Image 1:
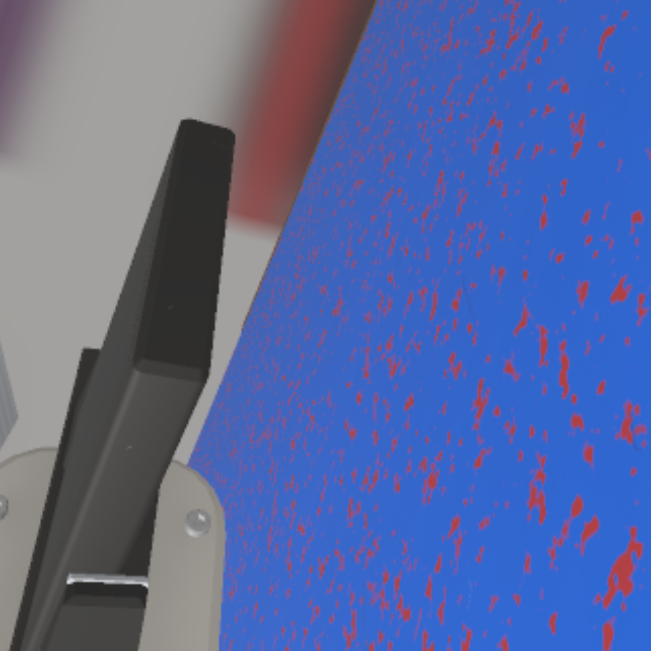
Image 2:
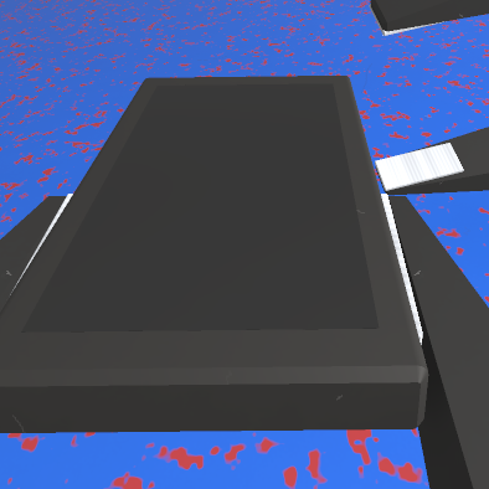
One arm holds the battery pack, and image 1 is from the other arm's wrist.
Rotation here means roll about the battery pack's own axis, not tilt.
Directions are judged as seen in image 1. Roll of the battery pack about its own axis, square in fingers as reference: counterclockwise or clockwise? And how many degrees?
clockwise, 1°
